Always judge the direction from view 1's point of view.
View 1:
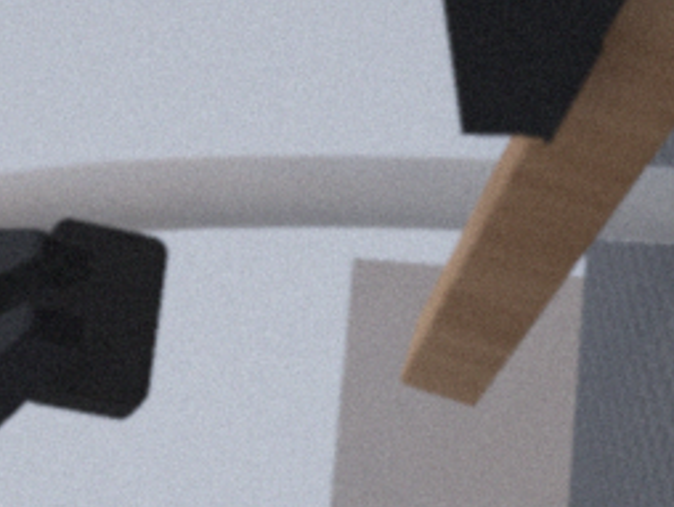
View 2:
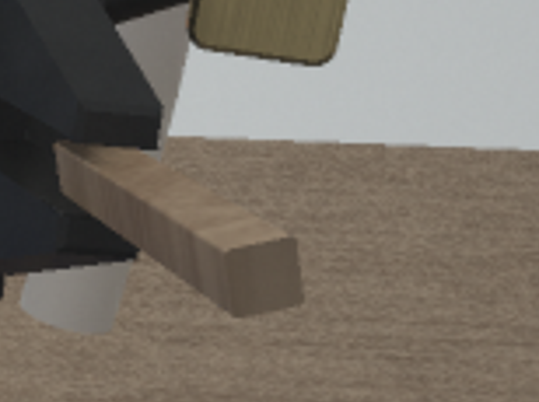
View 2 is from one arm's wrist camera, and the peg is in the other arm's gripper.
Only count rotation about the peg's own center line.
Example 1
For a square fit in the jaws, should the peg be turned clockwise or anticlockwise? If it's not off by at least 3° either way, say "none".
anticlockwise

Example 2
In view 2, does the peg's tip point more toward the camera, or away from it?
toward
